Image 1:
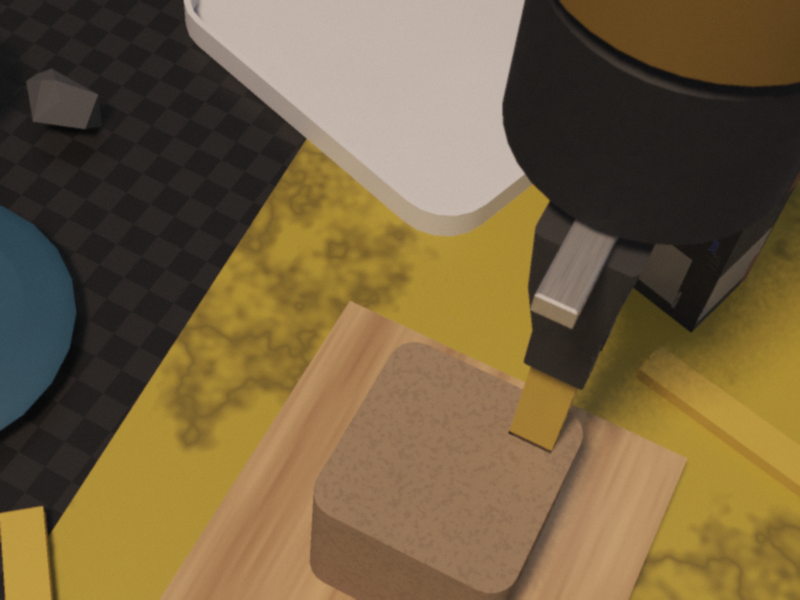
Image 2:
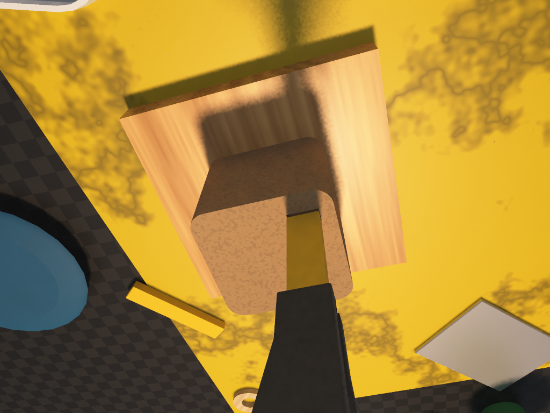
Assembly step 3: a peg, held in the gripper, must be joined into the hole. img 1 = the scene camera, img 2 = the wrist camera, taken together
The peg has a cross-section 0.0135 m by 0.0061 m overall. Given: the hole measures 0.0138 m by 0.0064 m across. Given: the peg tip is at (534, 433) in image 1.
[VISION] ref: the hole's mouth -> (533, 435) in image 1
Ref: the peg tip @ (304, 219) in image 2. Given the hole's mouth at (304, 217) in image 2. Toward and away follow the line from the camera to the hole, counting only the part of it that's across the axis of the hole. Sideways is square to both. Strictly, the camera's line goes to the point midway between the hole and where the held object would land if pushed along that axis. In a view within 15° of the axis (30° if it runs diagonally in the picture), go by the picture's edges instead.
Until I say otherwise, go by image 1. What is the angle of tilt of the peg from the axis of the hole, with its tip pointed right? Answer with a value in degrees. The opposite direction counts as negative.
0

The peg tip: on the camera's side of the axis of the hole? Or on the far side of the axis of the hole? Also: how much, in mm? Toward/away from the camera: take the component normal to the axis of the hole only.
0 mm

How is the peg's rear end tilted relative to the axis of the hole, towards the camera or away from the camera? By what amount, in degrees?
0 degrees
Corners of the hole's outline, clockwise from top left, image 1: (516, 416), (559, 436), (550, 453), (507, 433)
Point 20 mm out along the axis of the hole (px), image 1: (545, 402)
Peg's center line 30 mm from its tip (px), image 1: (552, 383)
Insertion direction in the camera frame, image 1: [-0.08, 0.54, 0.84]
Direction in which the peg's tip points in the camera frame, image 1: [-0.08, 0.54, 0.84]
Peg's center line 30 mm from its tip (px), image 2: (307, 268)
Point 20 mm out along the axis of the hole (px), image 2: (305, 248)
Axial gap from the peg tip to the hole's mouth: 1 mm
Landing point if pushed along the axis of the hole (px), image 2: (304, 217)
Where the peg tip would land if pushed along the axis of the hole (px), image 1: (533, 435)
